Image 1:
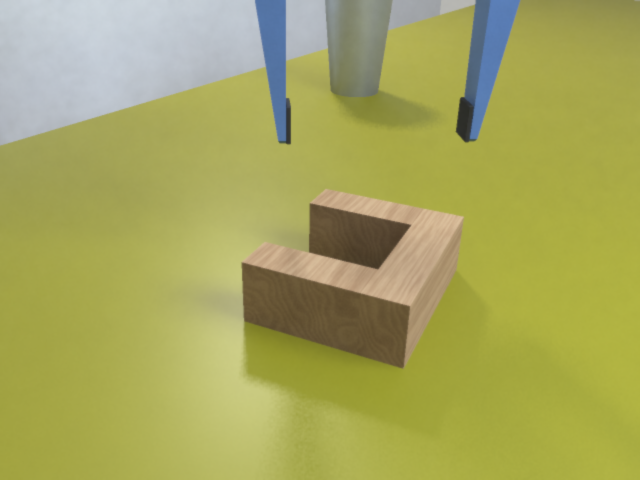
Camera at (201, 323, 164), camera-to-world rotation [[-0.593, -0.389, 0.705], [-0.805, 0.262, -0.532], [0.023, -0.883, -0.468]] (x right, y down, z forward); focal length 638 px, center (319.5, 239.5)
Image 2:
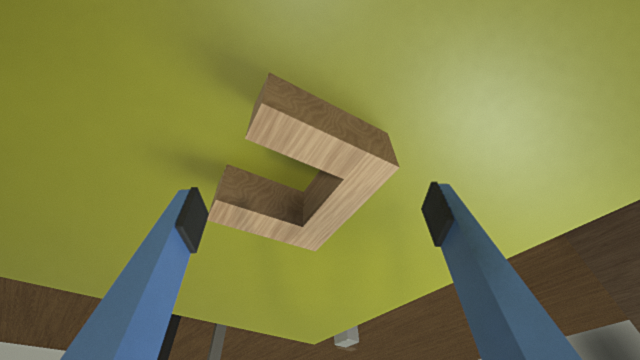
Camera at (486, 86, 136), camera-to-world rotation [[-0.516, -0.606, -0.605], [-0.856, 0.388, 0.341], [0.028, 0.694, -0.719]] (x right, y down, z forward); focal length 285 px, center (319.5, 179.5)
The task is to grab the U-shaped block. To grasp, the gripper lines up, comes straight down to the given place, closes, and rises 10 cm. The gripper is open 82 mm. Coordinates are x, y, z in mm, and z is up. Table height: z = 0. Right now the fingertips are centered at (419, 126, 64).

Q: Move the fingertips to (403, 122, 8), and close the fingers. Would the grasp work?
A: Yes
